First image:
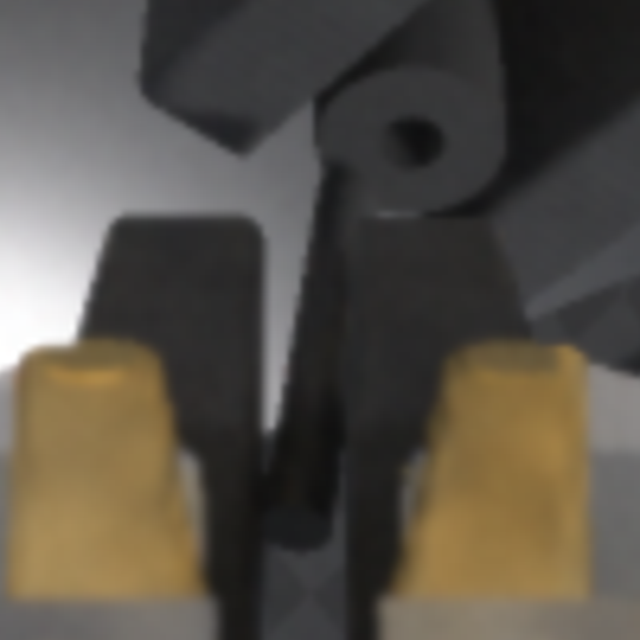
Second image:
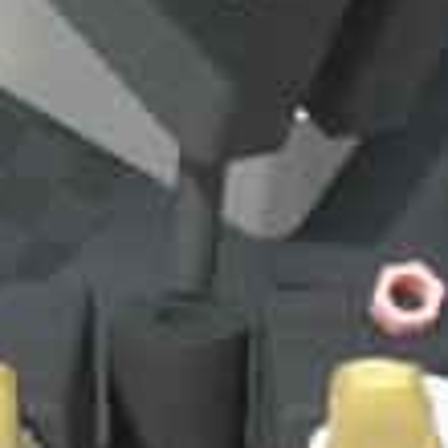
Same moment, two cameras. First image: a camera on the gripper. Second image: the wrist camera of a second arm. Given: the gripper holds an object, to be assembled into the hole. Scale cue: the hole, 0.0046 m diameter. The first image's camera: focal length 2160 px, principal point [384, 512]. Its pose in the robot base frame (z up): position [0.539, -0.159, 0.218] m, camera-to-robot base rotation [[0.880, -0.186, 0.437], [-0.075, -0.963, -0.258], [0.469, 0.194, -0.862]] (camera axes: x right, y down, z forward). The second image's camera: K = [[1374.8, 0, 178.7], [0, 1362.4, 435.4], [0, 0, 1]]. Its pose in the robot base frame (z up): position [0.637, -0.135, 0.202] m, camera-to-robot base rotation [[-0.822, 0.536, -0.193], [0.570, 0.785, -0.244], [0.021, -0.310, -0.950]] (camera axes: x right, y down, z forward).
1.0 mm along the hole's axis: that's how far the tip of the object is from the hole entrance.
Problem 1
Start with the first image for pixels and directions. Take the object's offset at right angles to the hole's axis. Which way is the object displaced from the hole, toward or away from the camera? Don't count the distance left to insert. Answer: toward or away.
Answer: away
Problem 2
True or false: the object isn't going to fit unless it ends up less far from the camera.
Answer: True
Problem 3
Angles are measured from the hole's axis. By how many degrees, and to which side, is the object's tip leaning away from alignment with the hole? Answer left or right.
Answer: 7 degrees, right
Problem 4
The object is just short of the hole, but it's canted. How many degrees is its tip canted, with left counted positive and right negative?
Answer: -7°
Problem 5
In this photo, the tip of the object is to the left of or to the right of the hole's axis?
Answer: left
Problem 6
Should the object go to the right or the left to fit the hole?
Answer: It should go to the right.
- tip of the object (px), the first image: [350, 190]
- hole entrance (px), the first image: [411, 143]
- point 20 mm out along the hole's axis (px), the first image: [420, 362]
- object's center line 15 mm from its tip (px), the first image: [323, 351]
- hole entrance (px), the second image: [178, 316]
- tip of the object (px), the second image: [189, 285]
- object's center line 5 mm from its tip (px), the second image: [195, 232]
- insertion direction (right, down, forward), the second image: [-0.01, 0.89, 0.45]
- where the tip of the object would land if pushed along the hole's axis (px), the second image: [189, 296]
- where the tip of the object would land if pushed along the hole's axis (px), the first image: [349, 180]
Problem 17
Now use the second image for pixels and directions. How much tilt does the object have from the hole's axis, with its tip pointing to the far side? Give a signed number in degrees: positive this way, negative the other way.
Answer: -5
